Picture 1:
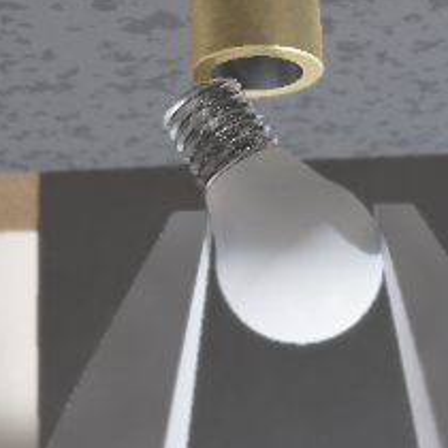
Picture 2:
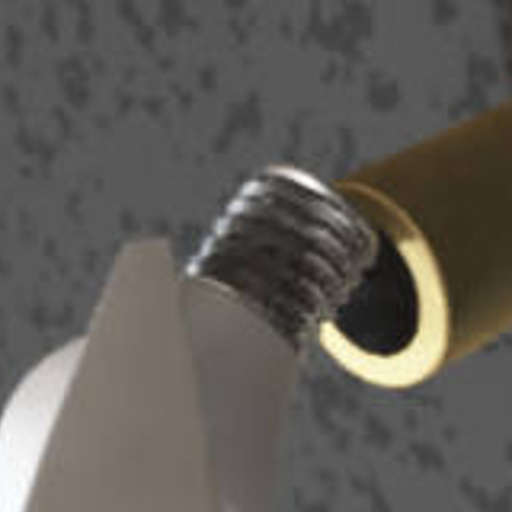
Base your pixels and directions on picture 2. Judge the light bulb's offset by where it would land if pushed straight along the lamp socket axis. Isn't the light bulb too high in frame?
Yes

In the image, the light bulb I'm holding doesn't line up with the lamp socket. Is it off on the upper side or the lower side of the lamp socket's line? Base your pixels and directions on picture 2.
upper

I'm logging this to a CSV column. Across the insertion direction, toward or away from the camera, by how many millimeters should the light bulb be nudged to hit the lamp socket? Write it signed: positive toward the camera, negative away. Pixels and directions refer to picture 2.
-4.7

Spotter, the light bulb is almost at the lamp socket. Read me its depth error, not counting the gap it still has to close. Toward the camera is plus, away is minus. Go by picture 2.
+4.7 mm

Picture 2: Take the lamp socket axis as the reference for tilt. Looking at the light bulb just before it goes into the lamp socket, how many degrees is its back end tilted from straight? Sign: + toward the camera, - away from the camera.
-13°

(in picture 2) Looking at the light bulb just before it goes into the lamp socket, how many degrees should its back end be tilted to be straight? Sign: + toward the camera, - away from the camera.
+13°

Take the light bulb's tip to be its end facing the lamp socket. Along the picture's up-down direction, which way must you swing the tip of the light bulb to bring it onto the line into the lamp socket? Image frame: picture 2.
Downward

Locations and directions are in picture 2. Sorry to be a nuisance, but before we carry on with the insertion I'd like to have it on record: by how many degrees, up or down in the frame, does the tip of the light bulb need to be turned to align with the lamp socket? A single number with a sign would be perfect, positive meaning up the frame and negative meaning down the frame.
-27°
